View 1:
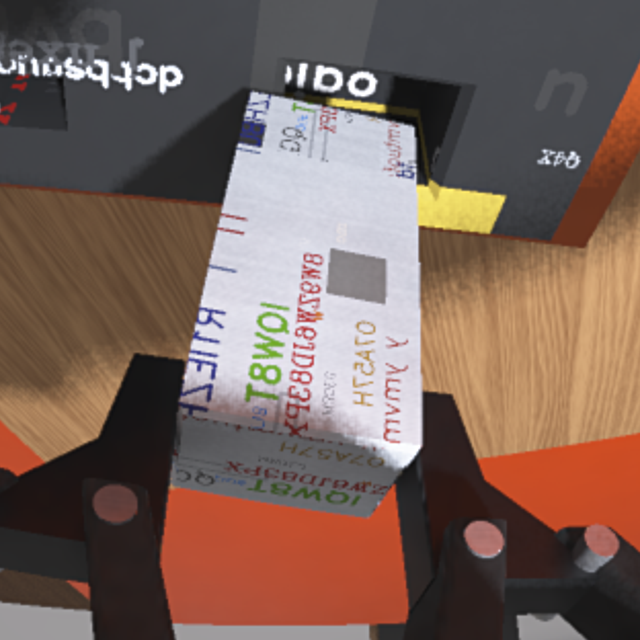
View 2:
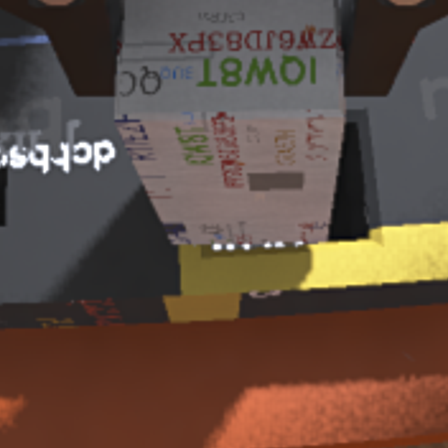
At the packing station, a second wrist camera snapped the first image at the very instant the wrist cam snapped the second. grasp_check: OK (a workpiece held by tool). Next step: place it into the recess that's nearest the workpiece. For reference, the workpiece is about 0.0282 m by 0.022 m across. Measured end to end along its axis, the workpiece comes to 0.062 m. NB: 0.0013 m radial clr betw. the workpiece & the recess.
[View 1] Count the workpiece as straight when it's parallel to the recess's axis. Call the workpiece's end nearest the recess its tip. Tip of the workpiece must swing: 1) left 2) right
1
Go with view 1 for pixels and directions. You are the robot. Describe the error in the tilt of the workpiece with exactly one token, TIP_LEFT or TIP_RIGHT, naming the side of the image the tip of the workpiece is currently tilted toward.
TIP_RIGHT
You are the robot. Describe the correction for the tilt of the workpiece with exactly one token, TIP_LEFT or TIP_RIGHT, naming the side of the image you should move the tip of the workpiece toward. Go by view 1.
TIP_LEFT
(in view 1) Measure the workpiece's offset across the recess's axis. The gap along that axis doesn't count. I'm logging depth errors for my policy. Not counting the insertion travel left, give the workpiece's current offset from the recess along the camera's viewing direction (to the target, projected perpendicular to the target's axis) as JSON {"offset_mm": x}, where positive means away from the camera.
{"offset_mm": 0.8}
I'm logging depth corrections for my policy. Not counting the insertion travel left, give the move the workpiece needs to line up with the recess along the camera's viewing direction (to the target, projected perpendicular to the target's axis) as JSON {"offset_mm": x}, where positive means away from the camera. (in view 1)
{"offset_mm": -0.8}
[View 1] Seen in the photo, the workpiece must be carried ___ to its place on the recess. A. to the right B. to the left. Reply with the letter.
A
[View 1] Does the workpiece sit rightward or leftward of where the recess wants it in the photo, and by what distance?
Leftward, 8.0 mm
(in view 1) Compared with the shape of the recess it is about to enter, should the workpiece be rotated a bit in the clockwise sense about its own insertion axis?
No
